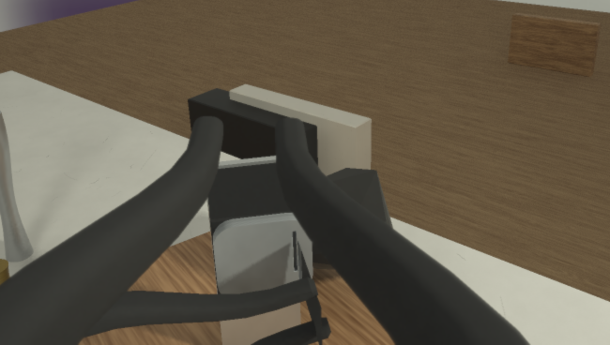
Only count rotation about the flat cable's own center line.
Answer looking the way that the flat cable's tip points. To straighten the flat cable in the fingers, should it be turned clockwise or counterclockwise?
counterclockwise
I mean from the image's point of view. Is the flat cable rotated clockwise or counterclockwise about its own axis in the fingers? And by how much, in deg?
15 deg clockwise
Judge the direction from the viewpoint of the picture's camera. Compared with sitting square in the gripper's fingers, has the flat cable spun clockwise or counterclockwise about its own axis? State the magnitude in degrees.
15 deg clockwise
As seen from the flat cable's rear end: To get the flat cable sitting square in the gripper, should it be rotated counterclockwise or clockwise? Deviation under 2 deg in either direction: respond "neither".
counterclockwise
